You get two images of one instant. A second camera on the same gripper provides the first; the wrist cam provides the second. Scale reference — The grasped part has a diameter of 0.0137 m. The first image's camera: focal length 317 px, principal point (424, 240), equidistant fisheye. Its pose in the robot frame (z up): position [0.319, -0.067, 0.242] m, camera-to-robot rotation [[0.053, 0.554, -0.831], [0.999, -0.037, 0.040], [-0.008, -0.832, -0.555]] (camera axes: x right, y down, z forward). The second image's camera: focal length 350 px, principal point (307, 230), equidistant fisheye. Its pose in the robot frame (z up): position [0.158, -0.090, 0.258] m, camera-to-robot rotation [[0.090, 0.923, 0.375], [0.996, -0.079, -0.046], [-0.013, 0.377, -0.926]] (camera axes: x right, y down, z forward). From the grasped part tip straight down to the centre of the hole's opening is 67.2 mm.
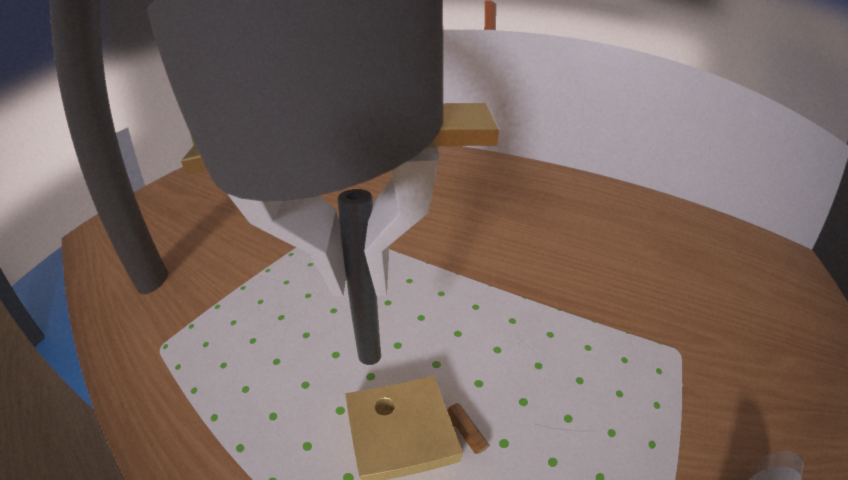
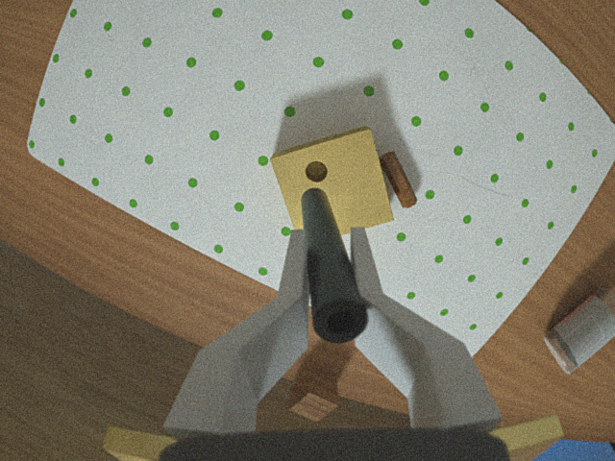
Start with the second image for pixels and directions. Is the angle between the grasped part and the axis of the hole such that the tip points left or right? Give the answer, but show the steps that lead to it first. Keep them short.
Tip at (314, 200)
50 mm back along its center line: (323, 240)
If it were straight, that would be at (315, 241)
The difference has a component of 7.9 px right
At about 2.72 px/mm, that's 7.9 / 2.72 = 2.9 mm
Its back end leans asin(2.9 / 50) = 3° that way, so its tip points left
So: left
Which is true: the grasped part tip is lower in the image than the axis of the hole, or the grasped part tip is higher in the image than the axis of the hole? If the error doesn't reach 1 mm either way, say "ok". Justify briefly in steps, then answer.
Tip at (314, 200), hole at (316, 171)
Gap along the axis ≈ 67.2 mm
Pushed straight in, it lands at (313, 171)
Its miss has a component of 0.0 px down in the image
Scale that way ≈ 1.42 px/mm
Offset = 0.0 / 1.42 = 0.0 mm
So: ok
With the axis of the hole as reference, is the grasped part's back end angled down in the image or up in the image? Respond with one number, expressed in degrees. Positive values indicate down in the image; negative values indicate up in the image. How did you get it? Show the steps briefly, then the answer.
Tip at (314, 200)
50 mm back along its center line: (323, 240)
If it were straight, that would be at (315, 241)
The difference has a component of 1.0 px up in the image
At about 2.49 px/mm, that's 1.0 / 2.49 = 0.4 mm
Its back end leans asin(0.4 / 50) = 0° that way
So: 0
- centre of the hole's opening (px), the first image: (384, 406)
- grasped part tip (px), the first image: (369, 355)
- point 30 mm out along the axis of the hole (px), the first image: (379, 387)
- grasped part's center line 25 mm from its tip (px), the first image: (366, 327)
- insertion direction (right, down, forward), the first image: [0.01, 0.83, 0.55]
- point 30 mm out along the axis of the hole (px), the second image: (317, 182)
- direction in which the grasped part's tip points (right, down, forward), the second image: [-0.05, -0.37, 0.93]
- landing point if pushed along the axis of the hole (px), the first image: (382, 406)
